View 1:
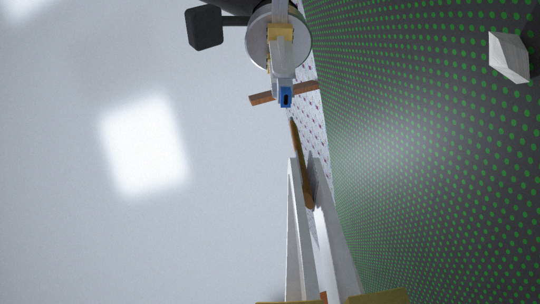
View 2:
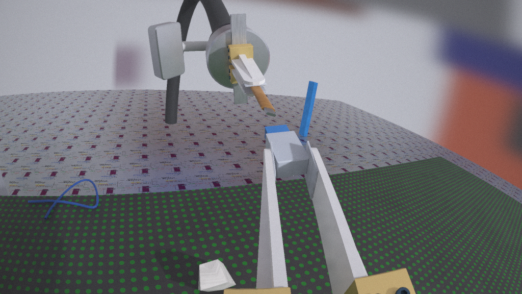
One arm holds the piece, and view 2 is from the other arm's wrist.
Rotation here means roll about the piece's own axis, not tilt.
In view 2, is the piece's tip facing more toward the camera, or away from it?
toward
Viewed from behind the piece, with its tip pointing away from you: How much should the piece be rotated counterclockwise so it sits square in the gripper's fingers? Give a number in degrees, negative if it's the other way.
-22
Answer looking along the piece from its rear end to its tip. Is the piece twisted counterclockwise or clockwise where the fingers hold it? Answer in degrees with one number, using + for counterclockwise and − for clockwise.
22
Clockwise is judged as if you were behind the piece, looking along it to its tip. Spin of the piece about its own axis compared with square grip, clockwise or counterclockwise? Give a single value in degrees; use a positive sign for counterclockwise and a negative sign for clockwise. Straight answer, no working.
22
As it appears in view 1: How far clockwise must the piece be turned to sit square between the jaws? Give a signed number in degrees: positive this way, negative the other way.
22
